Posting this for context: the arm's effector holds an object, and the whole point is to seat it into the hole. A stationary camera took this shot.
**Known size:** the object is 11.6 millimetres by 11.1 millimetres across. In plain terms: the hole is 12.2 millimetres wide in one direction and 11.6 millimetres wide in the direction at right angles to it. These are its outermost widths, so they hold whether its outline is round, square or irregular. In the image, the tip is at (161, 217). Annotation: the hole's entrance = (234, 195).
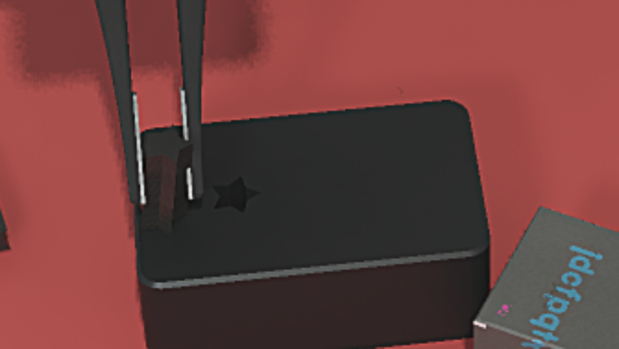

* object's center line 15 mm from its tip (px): (164, 178)
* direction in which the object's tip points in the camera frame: [-0.15, 0.70, 0.70]
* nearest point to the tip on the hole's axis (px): (234, 192)
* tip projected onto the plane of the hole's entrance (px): (161, 219)
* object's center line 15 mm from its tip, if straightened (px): (156, 174)
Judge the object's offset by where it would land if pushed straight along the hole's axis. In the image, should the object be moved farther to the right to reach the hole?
Yes
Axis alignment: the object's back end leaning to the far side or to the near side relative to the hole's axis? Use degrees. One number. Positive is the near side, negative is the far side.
4
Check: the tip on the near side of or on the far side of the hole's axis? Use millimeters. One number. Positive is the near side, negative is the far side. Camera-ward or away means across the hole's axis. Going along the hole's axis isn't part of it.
4.9
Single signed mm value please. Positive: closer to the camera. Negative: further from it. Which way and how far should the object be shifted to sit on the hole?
-4.9
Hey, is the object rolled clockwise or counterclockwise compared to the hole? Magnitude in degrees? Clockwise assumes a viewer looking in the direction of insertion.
1° counterclockwise
